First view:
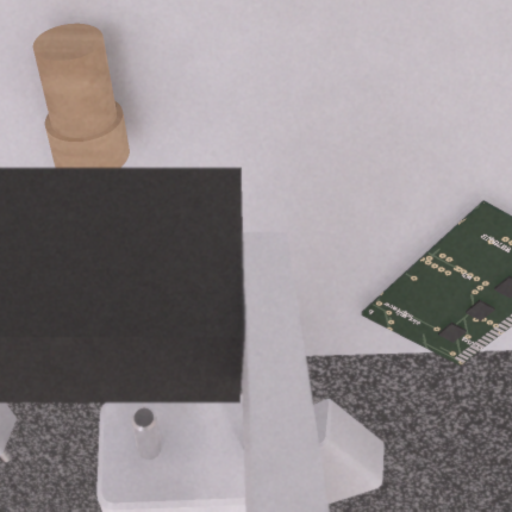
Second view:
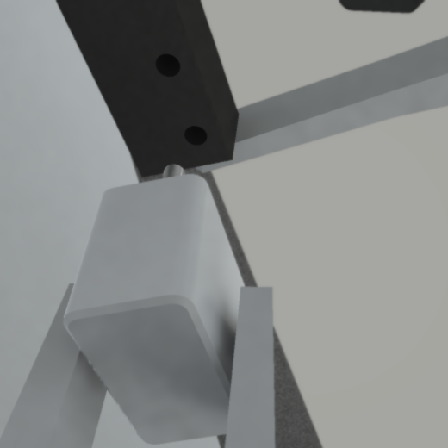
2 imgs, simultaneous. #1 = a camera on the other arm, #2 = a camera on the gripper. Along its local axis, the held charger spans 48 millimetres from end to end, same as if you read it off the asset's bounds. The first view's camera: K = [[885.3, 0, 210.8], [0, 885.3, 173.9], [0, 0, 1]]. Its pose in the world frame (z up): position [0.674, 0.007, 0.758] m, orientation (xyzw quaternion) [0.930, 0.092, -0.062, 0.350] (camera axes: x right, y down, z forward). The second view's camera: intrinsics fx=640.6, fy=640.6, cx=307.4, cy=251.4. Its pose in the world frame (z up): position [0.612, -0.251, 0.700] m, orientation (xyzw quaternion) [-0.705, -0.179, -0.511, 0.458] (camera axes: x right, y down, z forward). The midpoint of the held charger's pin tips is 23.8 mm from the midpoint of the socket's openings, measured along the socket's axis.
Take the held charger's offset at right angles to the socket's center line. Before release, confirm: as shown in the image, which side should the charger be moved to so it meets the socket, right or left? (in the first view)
Left
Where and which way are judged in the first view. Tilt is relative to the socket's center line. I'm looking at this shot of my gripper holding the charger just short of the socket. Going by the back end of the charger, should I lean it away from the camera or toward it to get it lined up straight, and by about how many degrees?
Away from the camera, 2°
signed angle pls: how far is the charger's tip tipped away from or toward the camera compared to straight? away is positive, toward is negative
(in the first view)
+2°
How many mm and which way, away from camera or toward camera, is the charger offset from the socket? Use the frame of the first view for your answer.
2.2 mm toward the camera.
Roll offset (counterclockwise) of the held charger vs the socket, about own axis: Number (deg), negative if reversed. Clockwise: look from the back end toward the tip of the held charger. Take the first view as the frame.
-2
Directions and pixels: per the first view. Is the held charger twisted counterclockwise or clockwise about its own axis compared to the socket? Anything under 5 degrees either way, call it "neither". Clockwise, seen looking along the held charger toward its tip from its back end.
neither
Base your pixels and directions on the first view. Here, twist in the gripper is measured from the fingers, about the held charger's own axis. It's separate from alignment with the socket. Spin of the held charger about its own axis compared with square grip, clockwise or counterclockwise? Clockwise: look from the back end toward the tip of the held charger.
Counterclockwise
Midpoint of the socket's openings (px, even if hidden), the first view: [110, 360]
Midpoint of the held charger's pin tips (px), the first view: [200, 415]
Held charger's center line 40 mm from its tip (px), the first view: [203, 488]
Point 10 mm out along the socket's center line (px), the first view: [116, 385]
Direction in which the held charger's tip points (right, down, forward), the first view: [-0.01, -0.59, -0.81]
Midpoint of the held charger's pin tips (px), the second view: [188, 205]
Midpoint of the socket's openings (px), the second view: [182, 102]
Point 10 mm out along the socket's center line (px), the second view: [176, 124]
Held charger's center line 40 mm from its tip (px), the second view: [168, 345]
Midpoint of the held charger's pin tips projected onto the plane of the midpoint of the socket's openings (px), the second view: [200, 146]
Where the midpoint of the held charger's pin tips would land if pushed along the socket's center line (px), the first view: [198, 360]
